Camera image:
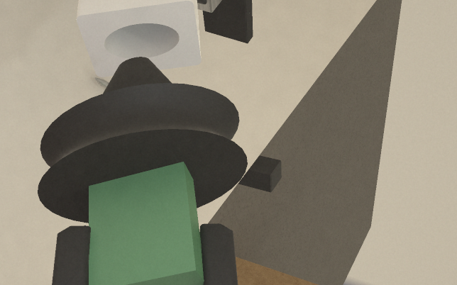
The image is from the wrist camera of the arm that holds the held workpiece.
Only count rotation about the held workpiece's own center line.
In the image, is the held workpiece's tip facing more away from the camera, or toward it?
away
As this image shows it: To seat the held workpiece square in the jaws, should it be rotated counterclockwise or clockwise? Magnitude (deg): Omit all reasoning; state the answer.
18° clockwise
